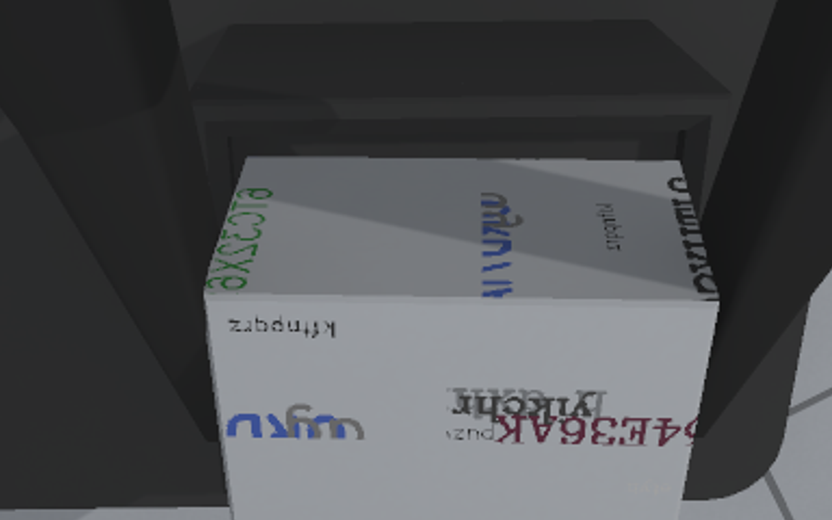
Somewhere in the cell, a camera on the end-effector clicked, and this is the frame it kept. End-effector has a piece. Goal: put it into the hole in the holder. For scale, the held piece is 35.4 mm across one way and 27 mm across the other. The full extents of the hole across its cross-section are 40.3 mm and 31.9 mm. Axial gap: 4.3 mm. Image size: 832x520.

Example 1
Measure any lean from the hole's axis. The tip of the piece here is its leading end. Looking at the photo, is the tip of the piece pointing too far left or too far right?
It's pointing too far right.

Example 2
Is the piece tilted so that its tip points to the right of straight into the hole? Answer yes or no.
yes

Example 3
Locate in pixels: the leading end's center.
(457, 303)

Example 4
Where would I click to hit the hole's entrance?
(454, 314)

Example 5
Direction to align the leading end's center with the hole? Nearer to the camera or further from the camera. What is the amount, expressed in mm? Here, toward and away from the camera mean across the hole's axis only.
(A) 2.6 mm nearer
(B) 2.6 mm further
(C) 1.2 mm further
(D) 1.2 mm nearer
B

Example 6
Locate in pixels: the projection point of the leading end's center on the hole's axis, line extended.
(456, 331)

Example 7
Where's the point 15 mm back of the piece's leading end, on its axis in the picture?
(454, 397)

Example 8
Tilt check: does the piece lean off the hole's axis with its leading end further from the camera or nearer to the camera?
nearer

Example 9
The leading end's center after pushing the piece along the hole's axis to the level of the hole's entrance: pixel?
(454, 286)
